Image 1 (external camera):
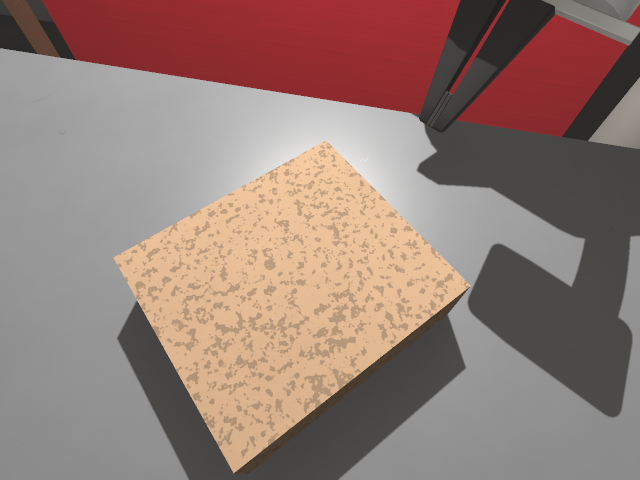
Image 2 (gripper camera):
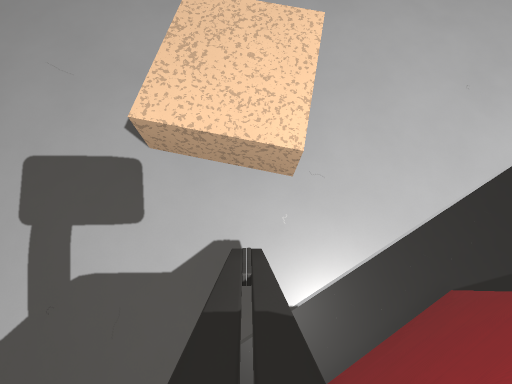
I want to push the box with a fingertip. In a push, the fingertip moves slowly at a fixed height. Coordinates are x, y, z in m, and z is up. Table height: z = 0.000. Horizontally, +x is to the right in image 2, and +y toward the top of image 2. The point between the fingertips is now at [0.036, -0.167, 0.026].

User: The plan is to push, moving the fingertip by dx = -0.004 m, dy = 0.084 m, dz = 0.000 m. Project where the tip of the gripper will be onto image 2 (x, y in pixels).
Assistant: [242, 119]

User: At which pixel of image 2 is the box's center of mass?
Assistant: [238, 79]

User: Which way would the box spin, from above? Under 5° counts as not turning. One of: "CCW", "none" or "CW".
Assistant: none

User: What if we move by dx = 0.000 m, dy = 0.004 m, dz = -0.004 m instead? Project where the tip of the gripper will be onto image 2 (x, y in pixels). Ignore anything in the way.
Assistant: [246, 246]

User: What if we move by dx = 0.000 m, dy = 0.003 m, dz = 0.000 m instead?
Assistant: [245, 246]
